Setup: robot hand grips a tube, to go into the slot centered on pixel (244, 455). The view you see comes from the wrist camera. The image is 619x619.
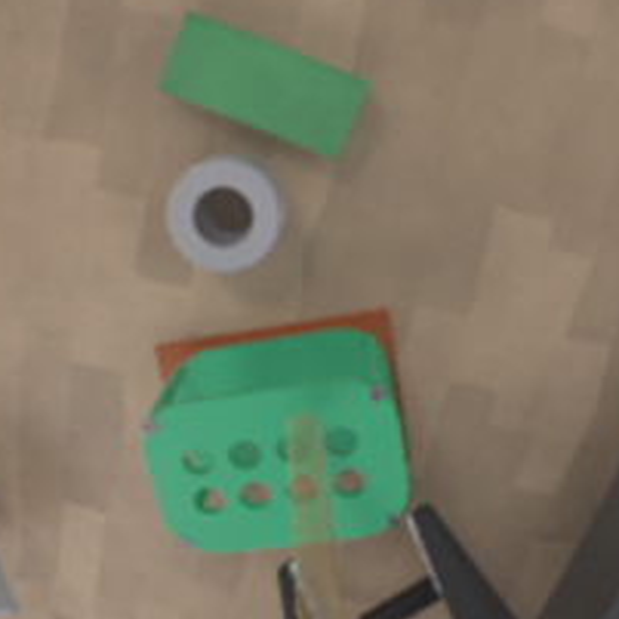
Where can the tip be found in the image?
(302, 424)
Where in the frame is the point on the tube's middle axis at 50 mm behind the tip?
(312, 524)
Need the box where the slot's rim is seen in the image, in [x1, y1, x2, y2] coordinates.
[228, 440, 261, 469]
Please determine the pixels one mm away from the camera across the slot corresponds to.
2.8
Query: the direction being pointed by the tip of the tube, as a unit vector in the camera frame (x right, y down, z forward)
[0.00, -0.32, 0.95]
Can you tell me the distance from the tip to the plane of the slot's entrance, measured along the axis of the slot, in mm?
6.8 mm
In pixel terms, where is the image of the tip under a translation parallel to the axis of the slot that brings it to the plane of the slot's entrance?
(303, 414)
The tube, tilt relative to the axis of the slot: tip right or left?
Left
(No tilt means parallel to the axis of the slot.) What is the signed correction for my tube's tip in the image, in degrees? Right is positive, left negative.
5°
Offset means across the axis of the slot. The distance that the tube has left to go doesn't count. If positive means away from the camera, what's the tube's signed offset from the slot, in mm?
-17.3 mm
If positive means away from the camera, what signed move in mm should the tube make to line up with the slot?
+17.3 mm
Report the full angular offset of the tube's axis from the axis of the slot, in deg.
5 deg
